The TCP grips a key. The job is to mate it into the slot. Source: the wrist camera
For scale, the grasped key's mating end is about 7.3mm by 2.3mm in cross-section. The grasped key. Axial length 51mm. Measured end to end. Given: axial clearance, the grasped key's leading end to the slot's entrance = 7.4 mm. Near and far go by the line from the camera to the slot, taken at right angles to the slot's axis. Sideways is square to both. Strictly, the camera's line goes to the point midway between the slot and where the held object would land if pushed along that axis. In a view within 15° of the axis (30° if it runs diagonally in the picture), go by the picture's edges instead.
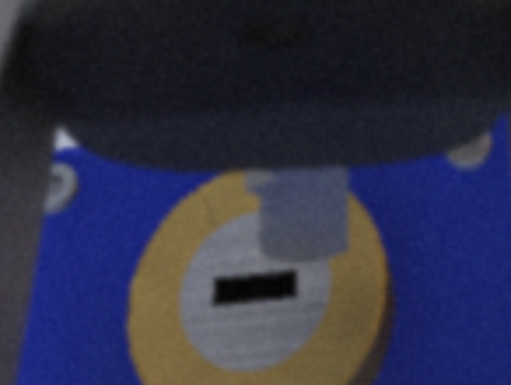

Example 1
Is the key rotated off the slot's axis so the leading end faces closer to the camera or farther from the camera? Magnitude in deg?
Farther, 11°
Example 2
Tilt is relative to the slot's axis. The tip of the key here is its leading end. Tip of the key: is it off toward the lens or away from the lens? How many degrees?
Away from the lens, 11°
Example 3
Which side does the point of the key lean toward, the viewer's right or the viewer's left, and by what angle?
The viewer's left, 4°
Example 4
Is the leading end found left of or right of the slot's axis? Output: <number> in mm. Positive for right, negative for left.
5.0
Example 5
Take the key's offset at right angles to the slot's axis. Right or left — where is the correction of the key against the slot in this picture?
Left
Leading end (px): [304, 248]
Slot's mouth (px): [255, 288]
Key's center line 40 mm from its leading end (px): [281, 50]
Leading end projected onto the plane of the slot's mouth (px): [320, 283]
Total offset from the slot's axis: 5.8 mm
